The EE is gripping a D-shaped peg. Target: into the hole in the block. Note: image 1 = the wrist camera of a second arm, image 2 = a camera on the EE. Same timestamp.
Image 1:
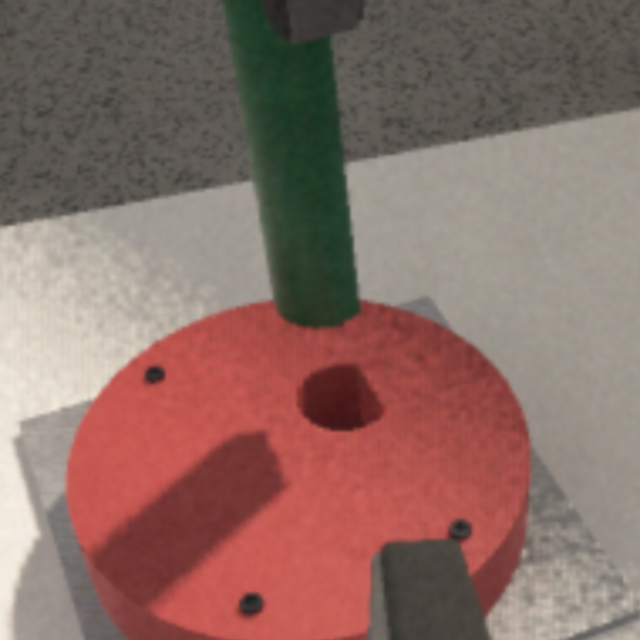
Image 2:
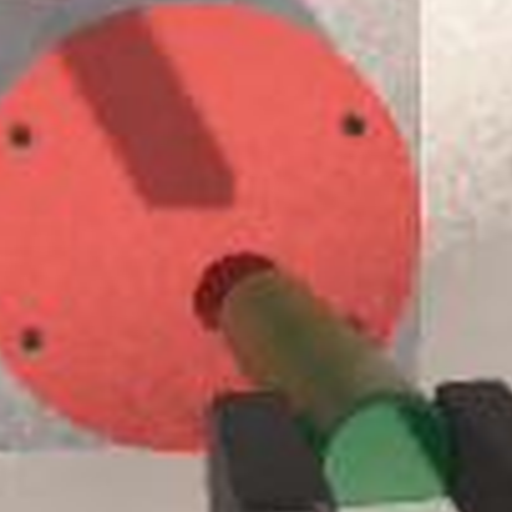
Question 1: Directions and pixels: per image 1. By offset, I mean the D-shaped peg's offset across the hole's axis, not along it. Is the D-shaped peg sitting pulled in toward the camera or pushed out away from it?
Pushed out away from the camera, 1.6 mm.
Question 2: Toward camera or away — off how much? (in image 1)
1.6 mm away from the camera.
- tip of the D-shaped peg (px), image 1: (321, 302)
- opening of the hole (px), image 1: (344, 395)
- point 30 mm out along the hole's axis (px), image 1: (334, 281)
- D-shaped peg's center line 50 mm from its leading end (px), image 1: (289, 59)
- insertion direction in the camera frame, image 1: [0.05, 0.68, 0.73]
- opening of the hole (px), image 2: (243, 299)
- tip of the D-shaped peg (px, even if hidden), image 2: (270, 317)
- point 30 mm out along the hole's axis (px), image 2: (261, 338)
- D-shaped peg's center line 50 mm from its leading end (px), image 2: (334, 398)
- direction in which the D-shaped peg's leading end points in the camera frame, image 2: [-0.08, -0.21, 0.97]
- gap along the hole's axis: 23.7 mm
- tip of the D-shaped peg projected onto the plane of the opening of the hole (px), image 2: (255, 289)
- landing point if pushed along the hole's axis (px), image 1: (330, 391)
